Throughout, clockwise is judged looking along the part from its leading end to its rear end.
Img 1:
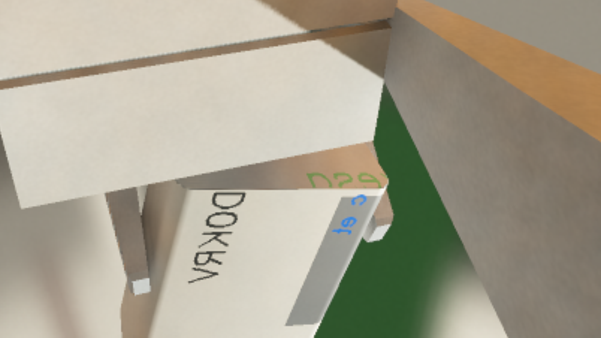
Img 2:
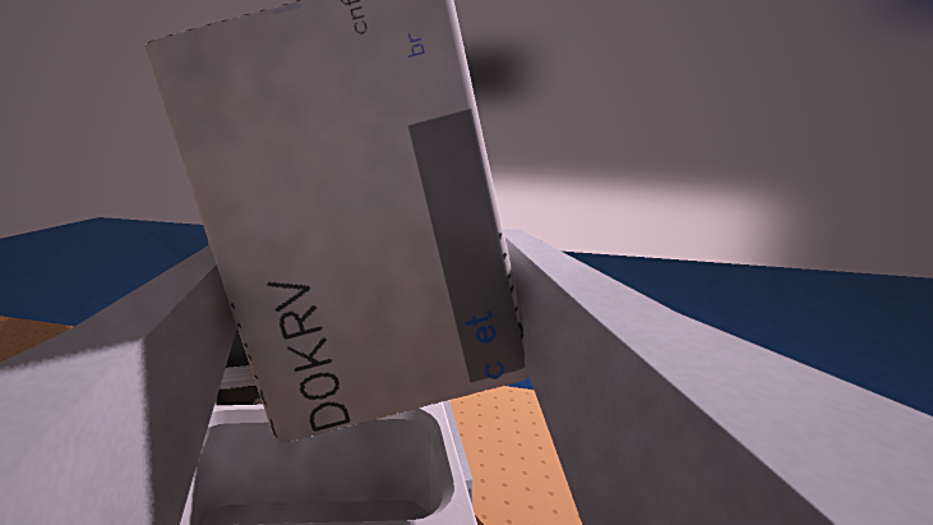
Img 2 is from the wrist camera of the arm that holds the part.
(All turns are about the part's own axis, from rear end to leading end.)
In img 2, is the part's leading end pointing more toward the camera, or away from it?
Away
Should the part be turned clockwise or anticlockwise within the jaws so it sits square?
Anticlockwise
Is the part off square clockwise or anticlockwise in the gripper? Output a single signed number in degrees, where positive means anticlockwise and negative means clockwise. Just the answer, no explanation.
-2
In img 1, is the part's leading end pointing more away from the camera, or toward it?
Toward
